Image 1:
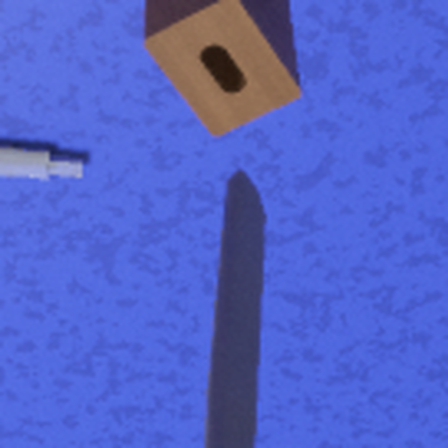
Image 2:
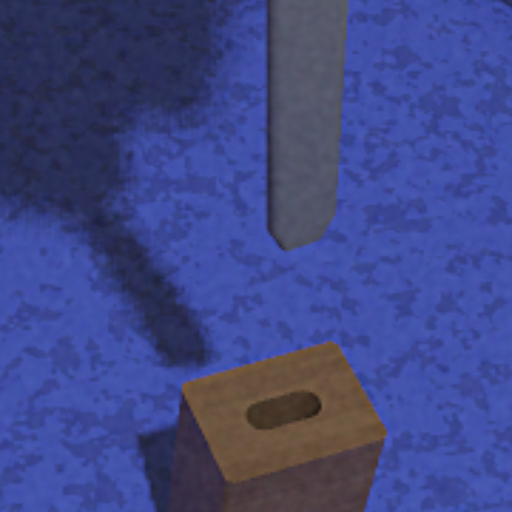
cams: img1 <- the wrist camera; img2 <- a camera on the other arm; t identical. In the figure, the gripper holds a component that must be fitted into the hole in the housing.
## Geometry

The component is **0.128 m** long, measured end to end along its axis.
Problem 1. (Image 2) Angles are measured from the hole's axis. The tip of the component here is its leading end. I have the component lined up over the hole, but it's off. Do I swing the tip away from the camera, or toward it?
Toward the camera.
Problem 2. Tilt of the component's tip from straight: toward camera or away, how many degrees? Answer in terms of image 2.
Away, 5.2°
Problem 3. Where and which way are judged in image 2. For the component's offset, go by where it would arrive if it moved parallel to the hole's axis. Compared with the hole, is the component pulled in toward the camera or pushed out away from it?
Pushed out
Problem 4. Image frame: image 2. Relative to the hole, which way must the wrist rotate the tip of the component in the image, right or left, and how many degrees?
Left, 5.4 degrees
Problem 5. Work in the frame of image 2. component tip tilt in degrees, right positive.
5.4
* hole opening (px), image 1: (223, 69)
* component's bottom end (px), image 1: (247, 183)
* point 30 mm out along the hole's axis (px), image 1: (230, 198)
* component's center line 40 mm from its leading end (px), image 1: (232, 392)
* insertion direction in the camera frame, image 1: [-0.02, -0.62, 0.79]
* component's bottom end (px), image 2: (300, 241)
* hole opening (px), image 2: (283, 410)
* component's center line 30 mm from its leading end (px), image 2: (306, 53)
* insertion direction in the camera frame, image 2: [-0.05, 0.57, 0.82]
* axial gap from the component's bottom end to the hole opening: 29.0 mm
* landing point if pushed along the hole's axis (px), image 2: (271, 393)
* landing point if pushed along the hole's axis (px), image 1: (238, 59)
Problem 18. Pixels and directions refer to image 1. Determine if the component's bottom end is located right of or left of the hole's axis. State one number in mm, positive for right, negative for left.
2.4
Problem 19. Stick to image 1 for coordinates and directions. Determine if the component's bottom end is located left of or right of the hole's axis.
right
